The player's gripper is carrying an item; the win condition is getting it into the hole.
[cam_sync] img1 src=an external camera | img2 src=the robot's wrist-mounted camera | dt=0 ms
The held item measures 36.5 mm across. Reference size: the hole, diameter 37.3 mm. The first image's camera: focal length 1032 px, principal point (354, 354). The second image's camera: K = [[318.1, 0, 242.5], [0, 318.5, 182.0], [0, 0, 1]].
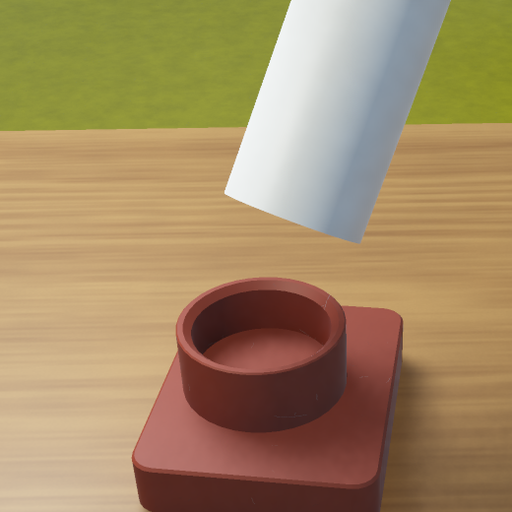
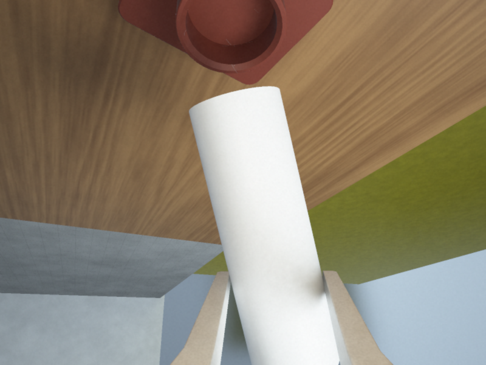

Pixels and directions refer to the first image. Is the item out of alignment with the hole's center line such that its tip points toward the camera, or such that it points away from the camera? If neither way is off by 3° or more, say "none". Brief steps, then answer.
If it were straight, the item would be seen about 61° from end-on
It's seen about 87° from end-on
Its rear end leans 87 - 61 = 26° away from the camera, so its tip points toward the camera
=> Toward

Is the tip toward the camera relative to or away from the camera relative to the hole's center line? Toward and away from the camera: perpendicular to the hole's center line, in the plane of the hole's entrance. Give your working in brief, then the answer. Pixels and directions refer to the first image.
The first image: tip at (292, 218), hole at (261, 321)
The second image: tip at (234, 101), hole at (231, 31)
Let g be the gap along the axis, d the offset away from the first image's camera, and s the offset to the right in the first image
s ≈ 9.8 mm
In the first image it looks 25.6 mm out along the axis: 0.82 g + 0.57 d - 0.01 s = 25.6
In the second image it looks 0.2 mm across the axis (right is positive): 0.91 d - 0.41 s = 0.2
Solving: g = 28.1 mm, d = 4.6 mm
=> Away

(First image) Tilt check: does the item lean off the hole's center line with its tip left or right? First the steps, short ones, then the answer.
Tip at (292, 218)
50 mm back along its center line: (362, 25)
If it were straight, that would be at (283, 21)
The difference has a component of 83.5 px right
At about 4.26 px/mm, that's 83.5 / 4.26 = 19.6 mm
Its rear end leans asin(19.6 / 50) = 23° that way, so its tip points left
=> Left
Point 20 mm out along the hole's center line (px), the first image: (256, 256)
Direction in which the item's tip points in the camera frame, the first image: [-0.35, 0.93, 0.15]
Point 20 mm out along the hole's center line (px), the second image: (232, 65)
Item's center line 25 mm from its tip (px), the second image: (249, 163)
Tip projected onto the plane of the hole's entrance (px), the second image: (232, 53)
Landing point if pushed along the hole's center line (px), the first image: (297, 310)
